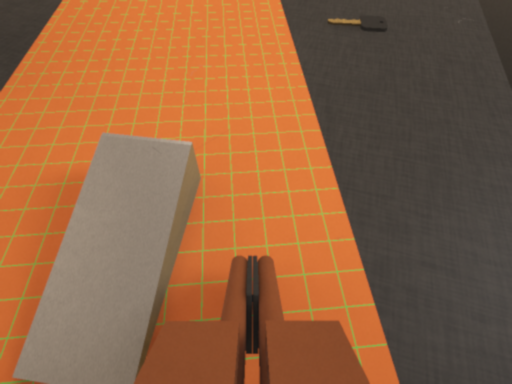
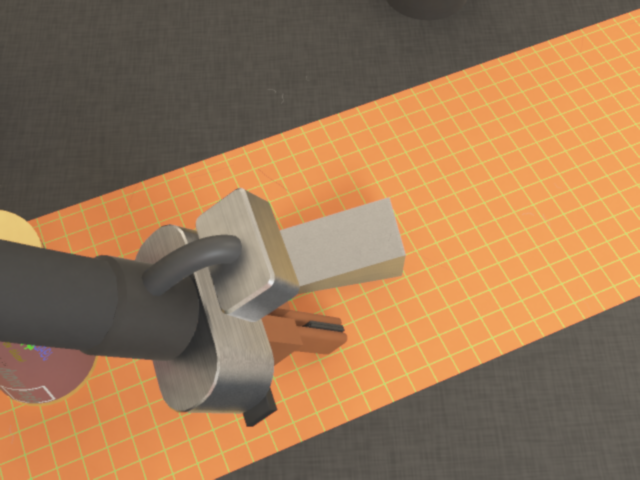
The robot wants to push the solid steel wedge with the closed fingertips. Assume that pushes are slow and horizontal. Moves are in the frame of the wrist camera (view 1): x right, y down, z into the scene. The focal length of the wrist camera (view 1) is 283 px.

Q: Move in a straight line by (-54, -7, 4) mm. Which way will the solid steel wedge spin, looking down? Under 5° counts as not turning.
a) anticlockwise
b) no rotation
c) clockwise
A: c

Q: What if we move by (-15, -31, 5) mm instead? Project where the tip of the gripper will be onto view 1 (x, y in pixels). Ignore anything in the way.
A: (219, 206)

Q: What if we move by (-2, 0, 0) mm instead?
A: (246, 278)
